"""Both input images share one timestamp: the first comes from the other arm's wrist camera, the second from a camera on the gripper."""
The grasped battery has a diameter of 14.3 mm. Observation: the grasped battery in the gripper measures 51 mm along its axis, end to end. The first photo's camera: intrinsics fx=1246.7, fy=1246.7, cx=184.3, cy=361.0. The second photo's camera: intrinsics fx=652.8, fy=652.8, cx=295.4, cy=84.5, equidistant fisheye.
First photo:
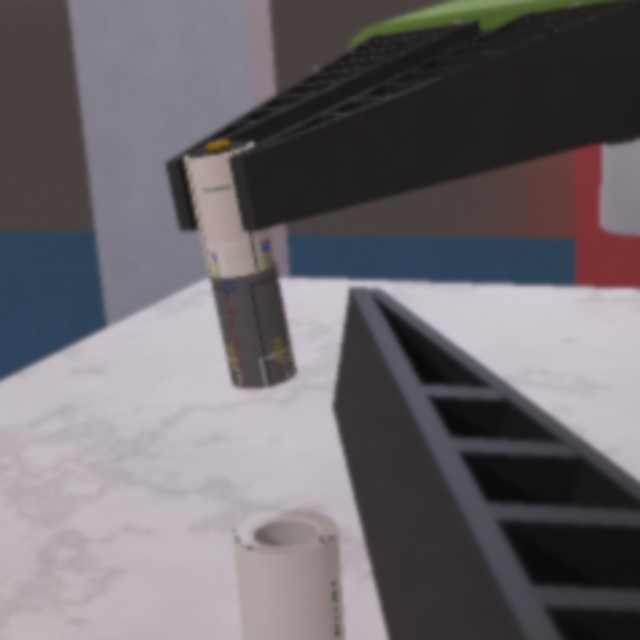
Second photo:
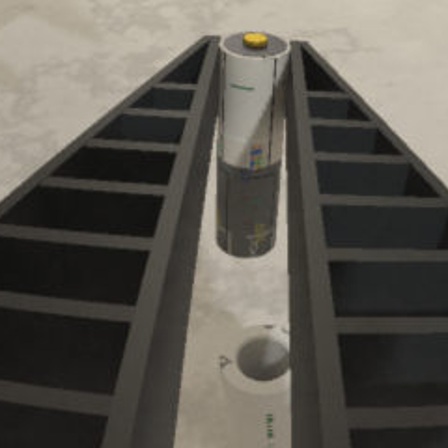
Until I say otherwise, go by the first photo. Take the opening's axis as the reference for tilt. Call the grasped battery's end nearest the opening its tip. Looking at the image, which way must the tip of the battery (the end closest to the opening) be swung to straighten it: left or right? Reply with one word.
left

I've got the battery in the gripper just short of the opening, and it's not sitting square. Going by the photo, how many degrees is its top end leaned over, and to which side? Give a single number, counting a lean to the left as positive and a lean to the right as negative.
6.2°

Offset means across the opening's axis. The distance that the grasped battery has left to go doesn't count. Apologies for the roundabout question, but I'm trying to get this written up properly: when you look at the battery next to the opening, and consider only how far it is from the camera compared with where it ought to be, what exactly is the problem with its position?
It's too close to the camera

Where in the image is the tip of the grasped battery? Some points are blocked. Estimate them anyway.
[264, 378]

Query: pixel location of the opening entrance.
[285, 530]

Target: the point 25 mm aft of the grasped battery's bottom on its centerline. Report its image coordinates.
[242, 267]

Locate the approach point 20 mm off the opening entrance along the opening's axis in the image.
[278, 448]

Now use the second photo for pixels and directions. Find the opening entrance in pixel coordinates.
[263, 358]

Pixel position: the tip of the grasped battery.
[245, 240]

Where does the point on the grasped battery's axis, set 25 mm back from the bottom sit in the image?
[249, 150]

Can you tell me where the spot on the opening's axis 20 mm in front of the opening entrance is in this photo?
[261, 311]

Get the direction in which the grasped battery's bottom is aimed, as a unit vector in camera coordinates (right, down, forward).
[-0.08, 0.90, 0.43]

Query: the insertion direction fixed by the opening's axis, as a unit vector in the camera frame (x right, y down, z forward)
[-0.01, 0.87, 0.50]

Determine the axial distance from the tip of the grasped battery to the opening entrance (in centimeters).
3.9 cm

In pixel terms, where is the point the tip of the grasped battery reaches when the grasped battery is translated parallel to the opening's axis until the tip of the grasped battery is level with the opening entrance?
[251, 339]

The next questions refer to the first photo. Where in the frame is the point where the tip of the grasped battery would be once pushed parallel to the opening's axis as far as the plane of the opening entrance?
[278, 544]

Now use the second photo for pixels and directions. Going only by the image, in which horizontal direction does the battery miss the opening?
Leftward

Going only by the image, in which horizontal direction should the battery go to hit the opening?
Rightward
